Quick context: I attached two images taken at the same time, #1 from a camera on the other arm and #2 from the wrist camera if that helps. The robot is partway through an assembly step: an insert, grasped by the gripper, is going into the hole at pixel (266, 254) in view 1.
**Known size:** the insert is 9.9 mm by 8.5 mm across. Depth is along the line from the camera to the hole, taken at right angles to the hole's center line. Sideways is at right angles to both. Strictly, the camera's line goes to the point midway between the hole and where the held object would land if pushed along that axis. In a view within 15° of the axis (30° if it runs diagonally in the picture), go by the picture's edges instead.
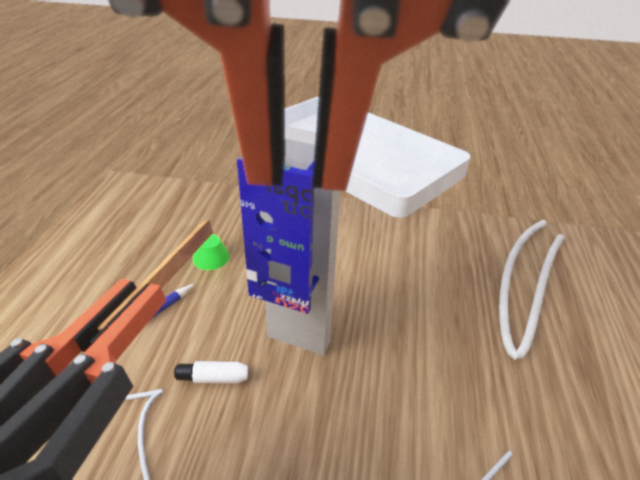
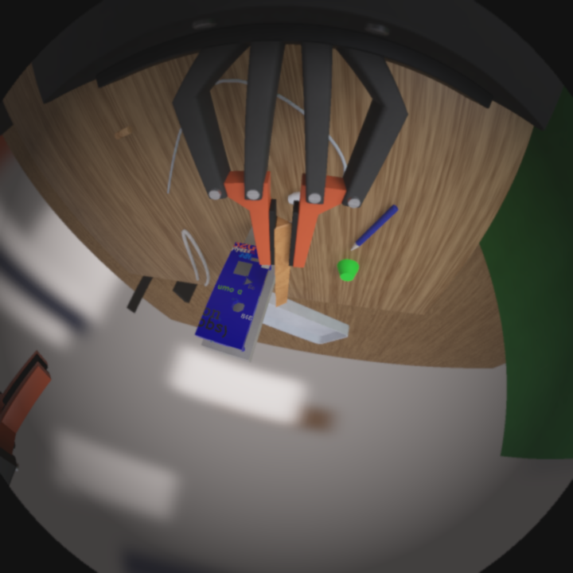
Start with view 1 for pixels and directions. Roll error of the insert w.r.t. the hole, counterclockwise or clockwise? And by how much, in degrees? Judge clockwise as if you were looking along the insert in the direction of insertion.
Counterclockwise, 10°
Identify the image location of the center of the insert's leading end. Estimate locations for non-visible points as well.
[207, 225]
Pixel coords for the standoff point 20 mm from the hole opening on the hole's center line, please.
[250, 275]
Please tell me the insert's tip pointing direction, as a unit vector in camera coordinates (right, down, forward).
[0.37, -0.57, 0.73]
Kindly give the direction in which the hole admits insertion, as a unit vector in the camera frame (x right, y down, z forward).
[0.37, -0.57, 0.73]
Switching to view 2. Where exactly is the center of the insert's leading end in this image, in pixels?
[279, 302]
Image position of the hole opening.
[247, 280]
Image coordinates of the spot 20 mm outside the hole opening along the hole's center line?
[244, 268]
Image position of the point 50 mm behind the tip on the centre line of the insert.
[280, 267]
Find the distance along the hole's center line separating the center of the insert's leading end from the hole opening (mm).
6.5 mm
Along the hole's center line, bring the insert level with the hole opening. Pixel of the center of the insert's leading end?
[279, 305]
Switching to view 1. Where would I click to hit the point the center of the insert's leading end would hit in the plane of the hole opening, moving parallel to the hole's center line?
[213, 219]
